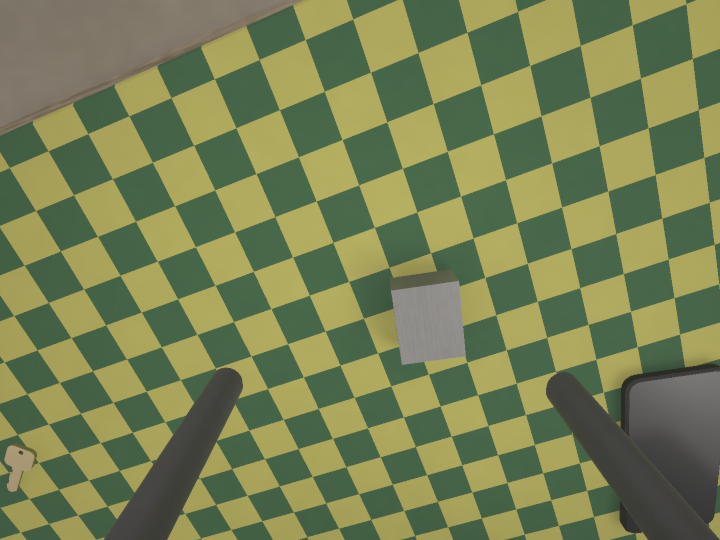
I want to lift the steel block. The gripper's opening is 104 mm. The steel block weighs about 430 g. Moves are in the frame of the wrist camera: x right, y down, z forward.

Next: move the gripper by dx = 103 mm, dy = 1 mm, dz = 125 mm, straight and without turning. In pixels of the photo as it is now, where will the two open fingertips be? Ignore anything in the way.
(454, 330) and (613, 332)

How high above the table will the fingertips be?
19 mm

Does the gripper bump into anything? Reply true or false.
true

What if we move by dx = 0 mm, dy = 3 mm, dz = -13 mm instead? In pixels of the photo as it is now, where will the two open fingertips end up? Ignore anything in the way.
(232, 400) and (563, 405)

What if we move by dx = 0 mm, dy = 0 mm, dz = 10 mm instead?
(251, 374) and (532, 378)

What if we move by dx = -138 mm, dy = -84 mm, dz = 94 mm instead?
(53, 192) and (231, 194)

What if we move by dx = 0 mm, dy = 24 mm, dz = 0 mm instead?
(244, 449) and (544, 454)

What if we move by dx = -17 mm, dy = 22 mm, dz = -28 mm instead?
(154, 485) and (528, 492)

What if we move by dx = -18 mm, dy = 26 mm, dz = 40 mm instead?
(229, 413) and (462, 417)

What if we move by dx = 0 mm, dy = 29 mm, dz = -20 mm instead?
(224, 495) and (575, 501)

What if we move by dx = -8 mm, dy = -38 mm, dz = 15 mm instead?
(235, 272) and (506, 275)
